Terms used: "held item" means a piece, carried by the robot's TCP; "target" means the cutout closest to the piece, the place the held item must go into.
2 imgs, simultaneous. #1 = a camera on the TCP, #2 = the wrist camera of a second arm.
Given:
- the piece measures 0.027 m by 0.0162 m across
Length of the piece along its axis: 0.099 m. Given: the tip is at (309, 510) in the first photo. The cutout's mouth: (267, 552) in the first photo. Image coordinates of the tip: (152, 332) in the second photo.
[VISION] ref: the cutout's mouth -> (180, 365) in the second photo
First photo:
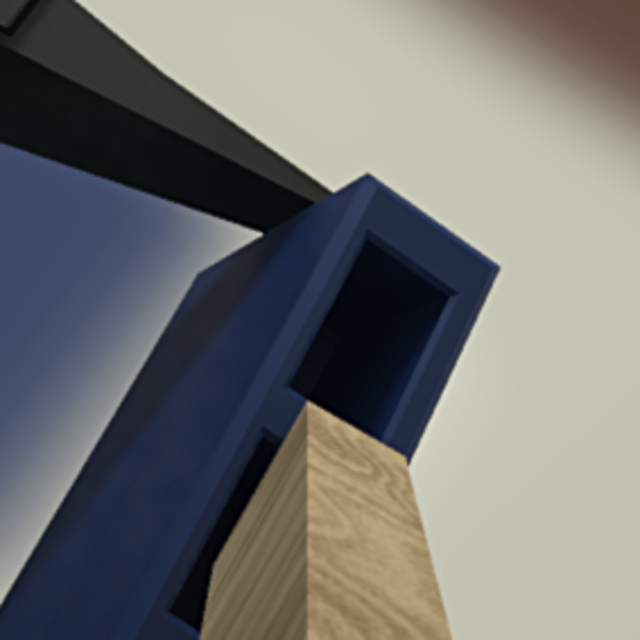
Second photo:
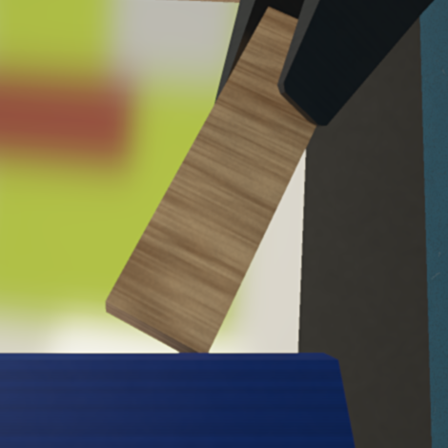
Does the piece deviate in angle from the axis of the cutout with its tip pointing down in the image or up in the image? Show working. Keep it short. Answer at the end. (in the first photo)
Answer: Tip at (309, 510)
30 mm back along its center line: (310, 592)
If it were straight, that would be at (403, 503)
The difference has a component of 84.5 px down in the image
At about 8.7 px/mm, that's 84.5 / 8.7 = 9.7 mm
Its rear end leans asin(9.7 / 30) = 19° that way, so its tip points up in the image
=> Up
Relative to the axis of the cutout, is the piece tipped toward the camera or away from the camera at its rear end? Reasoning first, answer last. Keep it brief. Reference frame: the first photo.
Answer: Tip at (309, 510)
30 mm back along its center line: (310, 592)
If it were straight, that would be at (403, 503)
The difference has a component of 84.6 px toward the camera
At about 7.43 px/mm, that's 84.6 / 7.43 = 11.4 mm
Its rear end leans asin(11.4 / 30) = 22° that way, so its tip points away from the camera
=> Toward
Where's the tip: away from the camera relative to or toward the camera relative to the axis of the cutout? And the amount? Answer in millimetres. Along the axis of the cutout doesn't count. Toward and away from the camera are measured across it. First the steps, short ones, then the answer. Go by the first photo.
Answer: The first photo: tip at (309, 510), cutout at (267, 552)
The second photo: tip at (152, 332), cutout at (180, 365)
Let g be the gap along the axis, d the offset away from the first photo's camera, and s the offset downward in the first photo
s ≈ -5.4 mm
In the first photo it looks 6.1 mm out along the axis: 0.36 g + 0.93 d + 0.03 s = 6.1
In the second photo it looks 8.1 mm out along the axis: 0.97 g - 0.19 d - 0.15 s = 8.1
Solving: g = 8.2 mm, d = 3.6 mm
=> 3.6 mm away
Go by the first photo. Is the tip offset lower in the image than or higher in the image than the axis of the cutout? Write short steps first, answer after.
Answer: Tip at (309, 510), cutout at (267, 552)
Gap along the axis ≈ 8.2 mm
Pushed straight in, it lands at (288, 512)
Its miss has a component of 38.4 px up in the image
Scale that way ≈ 7.17 px/mm
Offset = 38.4 / 7.17 = 5.4 mm
=> Higher
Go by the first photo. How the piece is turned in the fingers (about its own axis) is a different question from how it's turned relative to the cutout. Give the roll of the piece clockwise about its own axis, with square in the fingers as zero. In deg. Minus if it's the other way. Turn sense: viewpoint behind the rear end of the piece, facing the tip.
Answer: 30
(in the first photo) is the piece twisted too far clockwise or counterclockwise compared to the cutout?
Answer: counterclockwise
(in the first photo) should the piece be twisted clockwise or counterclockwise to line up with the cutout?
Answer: clockwise
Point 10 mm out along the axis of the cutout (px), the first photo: (293, 551)
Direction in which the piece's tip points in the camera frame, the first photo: [0.00, 0.00, 1.00]
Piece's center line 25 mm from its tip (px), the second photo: (196, 248)
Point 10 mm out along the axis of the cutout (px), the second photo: (178, 325)
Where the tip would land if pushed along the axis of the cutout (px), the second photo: (153, 365)
